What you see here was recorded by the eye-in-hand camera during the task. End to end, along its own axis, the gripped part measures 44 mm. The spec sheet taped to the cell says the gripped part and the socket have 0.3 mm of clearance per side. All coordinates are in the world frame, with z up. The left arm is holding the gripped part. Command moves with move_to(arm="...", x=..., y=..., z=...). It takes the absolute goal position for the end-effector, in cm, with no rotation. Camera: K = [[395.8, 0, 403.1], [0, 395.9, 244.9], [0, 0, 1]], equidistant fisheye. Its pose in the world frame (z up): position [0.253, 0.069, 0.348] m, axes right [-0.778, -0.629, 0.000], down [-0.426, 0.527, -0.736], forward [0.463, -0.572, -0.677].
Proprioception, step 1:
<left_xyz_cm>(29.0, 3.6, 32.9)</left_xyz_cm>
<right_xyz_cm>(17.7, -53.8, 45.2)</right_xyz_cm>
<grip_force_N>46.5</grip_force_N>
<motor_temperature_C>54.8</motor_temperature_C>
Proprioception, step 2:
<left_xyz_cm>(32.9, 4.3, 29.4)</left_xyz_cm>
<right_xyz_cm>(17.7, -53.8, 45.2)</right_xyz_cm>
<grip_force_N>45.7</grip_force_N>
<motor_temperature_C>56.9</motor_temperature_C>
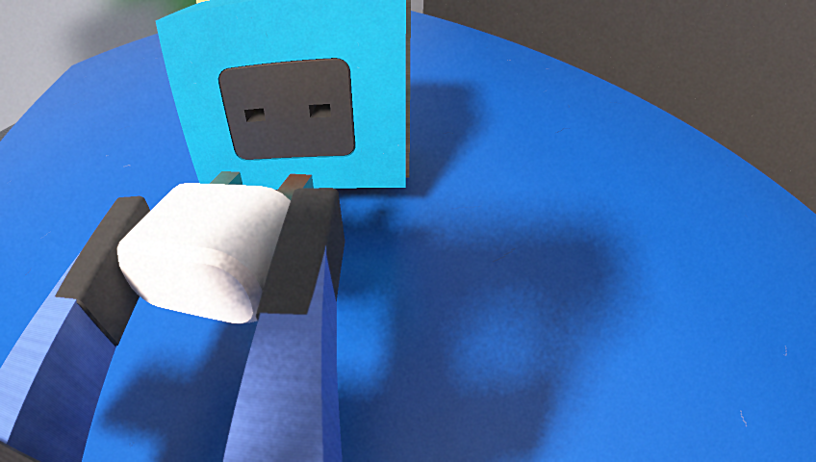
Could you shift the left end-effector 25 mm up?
move_to(arm="left", x=32.9, y=4.3, z=31.9)
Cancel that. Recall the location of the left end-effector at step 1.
(29.0, 3.6, 32.9)
